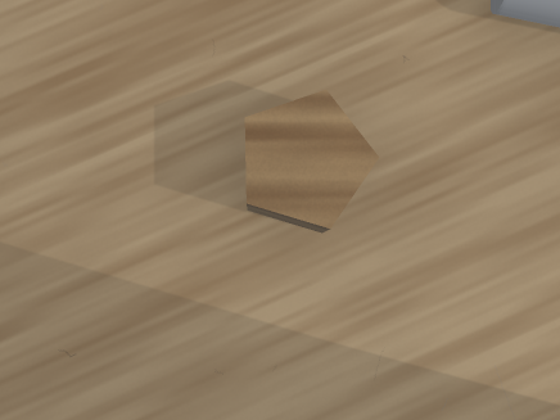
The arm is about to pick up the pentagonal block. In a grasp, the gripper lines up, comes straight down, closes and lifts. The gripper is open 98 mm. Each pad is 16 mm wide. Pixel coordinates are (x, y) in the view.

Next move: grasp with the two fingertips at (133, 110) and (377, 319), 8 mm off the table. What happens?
It slips out of the fingers as they lift.
